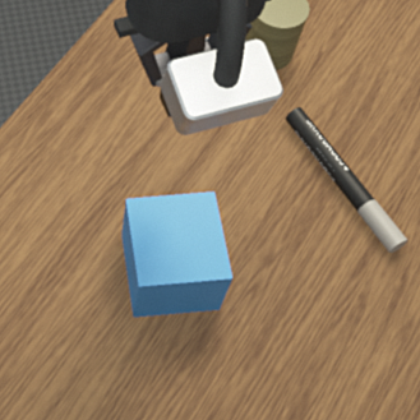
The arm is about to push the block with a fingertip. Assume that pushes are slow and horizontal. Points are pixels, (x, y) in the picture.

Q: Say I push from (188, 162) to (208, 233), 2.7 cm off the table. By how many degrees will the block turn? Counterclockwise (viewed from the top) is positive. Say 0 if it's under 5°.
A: -22
